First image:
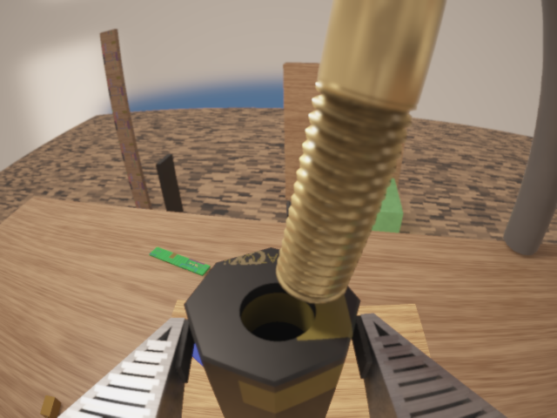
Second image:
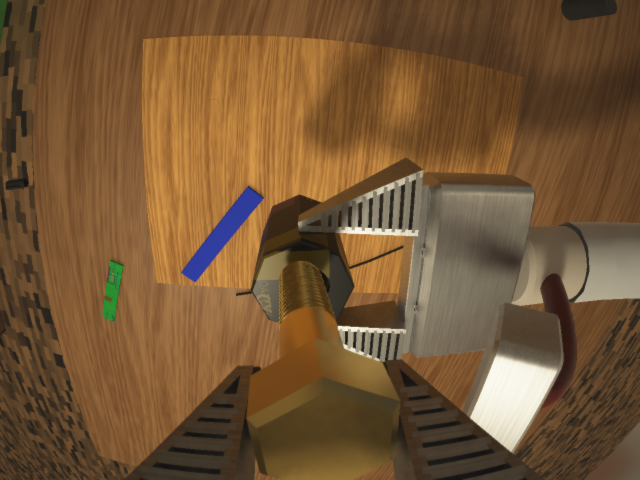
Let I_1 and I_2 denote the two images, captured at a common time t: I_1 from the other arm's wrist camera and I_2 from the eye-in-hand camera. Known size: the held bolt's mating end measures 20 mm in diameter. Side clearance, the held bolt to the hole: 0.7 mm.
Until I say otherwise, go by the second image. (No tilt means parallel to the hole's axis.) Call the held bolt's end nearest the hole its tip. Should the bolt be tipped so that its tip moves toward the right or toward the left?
Its tip should move toward the right.
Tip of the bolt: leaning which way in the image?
Left
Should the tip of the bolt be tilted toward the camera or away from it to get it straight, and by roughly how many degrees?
Toward the camera, 9°
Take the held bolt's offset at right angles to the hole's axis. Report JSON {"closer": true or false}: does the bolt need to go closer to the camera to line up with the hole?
{"closer": false}
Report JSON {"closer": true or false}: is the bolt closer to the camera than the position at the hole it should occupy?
{"closer": true}
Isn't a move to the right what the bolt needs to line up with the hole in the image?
Yes
